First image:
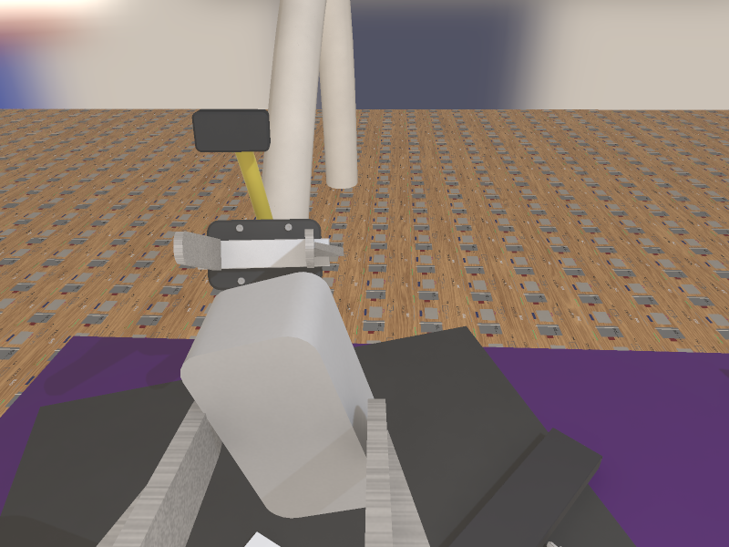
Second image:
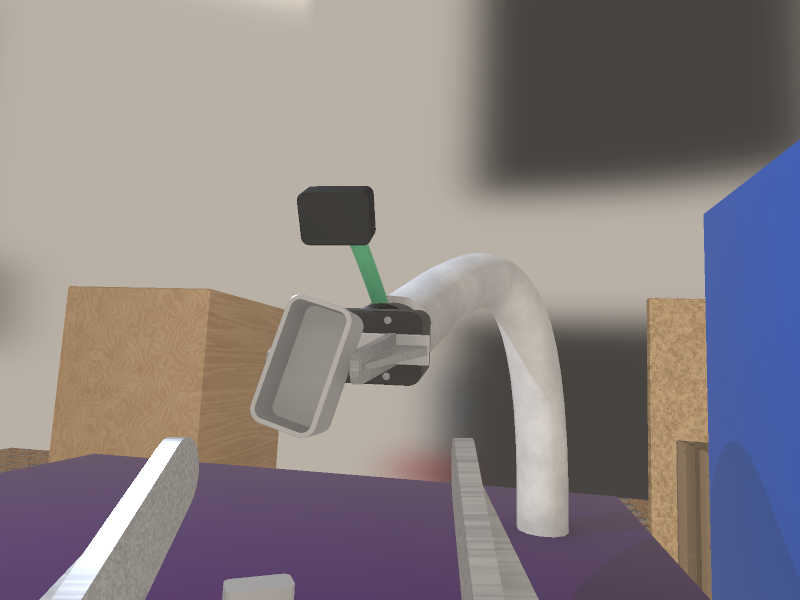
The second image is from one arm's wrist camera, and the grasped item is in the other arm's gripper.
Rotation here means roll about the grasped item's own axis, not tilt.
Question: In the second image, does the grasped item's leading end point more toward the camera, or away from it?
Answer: Toward

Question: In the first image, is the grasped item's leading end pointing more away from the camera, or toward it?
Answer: Away

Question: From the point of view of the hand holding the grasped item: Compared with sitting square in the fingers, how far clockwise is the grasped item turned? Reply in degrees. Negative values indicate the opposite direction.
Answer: -16
